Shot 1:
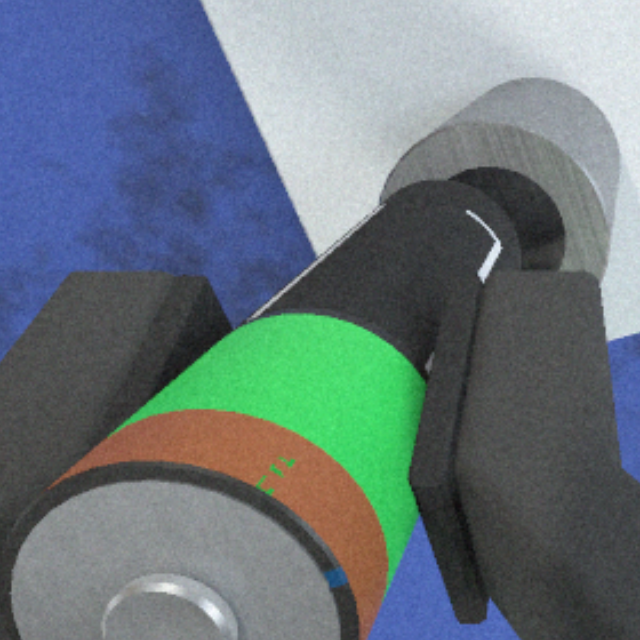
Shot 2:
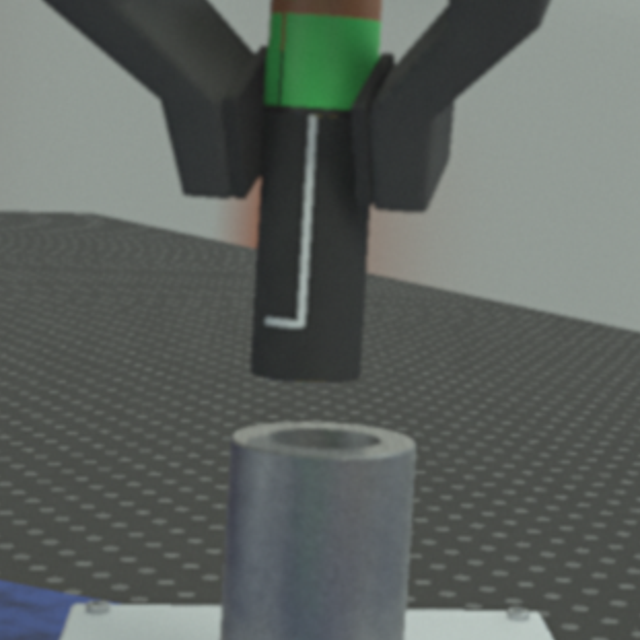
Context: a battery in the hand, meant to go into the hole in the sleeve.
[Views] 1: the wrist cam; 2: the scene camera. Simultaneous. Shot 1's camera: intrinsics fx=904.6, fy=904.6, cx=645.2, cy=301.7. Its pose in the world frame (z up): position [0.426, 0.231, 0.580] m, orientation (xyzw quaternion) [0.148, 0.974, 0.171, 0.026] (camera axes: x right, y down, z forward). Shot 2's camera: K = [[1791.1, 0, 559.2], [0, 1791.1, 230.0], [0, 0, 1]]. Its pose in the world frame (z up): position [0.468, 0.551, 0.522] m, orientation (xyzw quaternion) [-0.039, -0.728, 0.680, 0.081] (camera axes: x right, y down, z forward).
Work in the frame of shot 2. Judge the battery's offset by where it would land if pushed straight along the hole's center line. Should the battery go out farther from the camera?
No
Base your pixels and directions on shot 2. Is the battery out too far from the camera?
Yes
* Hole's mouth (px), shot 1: (492, 238)
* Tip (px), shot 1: (444, 254)
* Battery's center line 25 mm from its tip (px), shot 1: (388, 332)
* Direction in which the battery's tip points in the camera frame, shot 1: [0.00, -0.34, 0.94]
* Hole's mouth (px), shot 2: (324, 438)
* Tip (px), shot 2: (305, 375)
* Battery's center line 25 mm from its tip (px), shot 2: (313, 225)
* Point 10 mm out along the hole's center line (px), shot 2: (327, 378)
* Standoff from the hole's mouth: 10.0 mm
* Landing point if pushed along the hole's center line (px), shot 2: (301, 435)
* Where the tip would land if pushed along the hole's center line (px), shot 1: (460, 231)
